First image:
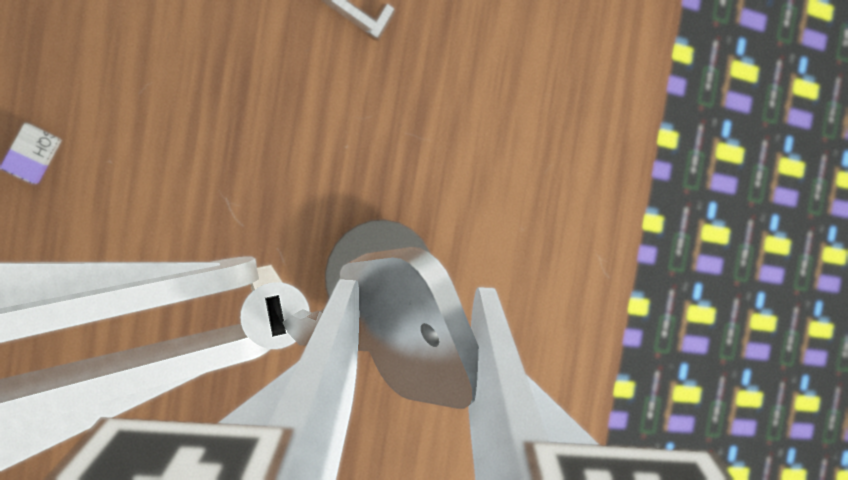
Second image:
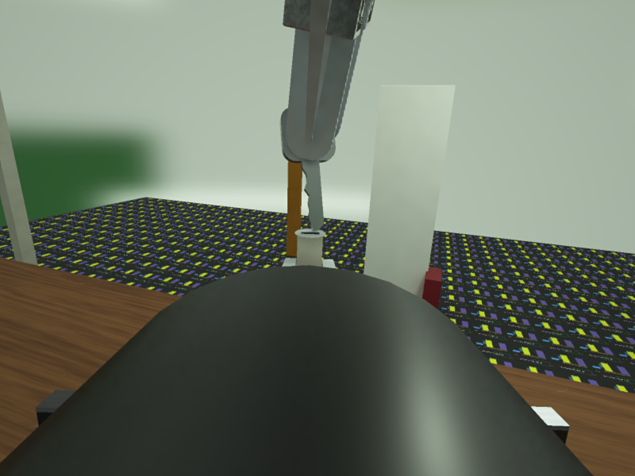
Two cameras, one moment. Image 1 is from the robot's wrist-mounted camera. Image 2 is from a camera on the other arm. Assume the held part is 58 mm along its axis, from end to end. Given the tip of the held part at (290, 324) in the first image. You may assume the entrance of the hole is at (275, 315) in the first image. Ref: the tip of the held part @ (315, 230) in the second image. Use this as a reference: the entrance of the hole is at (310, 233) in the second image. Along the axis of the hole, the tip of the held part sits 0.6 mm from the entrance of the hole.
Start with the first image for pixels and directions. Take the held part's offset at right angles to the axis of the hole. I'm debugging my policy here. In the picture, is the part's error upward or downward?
Downward

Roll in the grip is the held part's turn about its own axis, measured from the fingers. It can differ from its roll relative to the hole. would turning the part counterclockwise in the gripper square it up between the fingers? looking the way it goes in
no

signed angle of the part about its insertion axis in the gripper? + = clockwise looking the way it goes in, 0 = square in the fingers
-32°

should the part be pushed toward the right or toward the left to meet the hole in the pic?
toward the left

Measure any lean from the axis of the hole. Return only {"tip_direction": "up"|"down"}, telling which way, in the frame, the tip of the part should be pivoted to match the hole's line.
{"tip_direction": "up"}

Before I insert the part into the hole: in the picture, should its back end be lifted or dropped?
Dropped

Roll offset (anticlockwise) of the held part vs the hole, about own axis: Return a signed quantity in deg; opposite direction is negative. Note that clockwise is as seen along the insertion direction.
+13

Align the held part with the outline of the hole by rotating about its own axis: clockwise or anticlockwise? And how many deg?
clockwise, 13 degrees
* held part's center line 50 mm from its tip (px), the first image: (426, 328)
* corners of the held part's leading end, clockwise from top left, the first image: (282, 322), (293, 315), (298, 326), (287, 332)
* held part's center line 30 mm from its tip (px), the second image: (310, 167)
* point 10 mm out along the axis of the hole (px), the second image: (311, 212)
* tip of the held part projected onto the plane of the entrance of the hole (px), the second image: (315, 231)
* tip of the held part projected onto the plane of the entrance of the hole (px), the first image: (290, 323)
